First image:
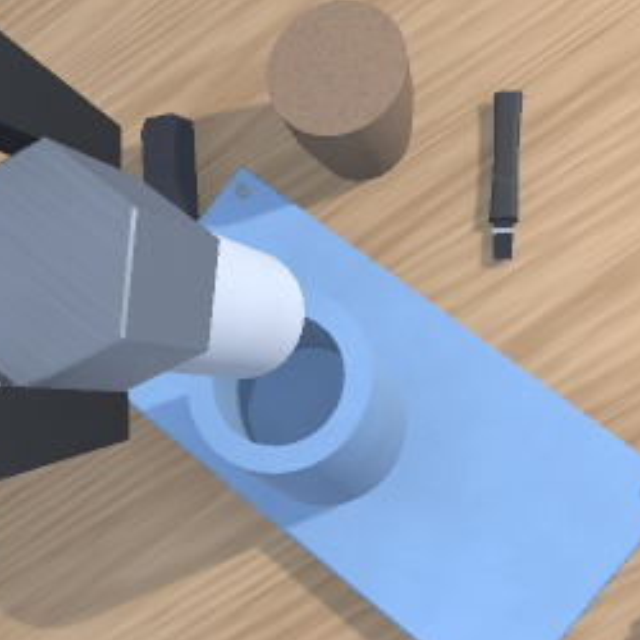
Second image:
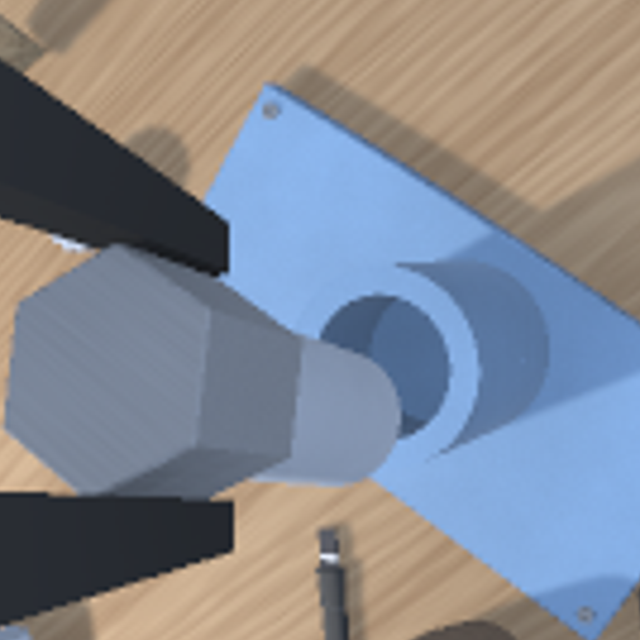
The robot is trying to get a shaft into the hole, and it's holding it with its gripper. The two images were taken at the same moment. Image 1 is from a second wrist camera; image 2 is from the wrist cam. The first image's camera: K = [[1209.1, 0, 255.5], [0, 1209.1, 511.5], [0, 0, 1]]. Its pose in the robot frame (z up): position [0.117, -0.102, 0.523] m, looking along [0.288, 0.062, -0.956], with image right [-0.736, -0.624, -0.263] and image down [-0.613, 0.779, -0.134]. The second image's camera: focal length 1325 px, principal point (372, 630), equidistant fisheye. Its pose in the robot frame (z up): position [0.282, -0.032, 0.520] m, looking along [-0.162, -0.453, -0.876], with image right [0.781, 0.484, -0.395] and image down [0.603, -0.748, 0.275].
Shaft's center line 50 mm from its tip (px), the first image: (136, 289)

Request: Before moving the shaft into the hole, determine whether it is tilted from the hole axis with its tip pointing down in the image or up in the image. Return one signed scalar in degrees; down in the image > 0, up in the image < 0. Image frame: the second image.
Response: 11

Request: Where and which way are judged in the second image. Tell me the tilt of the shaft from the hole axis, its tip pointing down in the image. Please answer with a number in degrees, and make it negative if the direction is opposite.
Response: 11
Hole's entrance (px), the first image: (277, 378)
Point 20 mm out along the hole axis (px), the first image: (253, 355)
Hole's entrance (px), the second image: (380, 368)
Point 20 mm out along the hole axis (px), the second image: (339, 378)
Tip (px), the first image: (243, 314)

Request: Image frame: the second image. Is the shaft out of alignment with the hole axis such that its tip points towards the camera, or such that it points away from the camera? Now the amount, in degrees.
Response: Away, 7 degrees
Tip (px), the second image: (335, 418)
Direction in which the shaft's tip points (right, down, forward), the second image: [0.34, -0.07, 0.94]
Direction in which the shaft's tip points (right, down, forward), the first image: [0.34, -0.07, 0.94]
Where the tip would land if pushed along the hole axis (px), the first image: (275, 348)
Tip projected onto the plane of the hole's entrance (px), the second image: (388, 401)
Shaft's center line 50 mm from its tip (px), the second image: (214, 393)
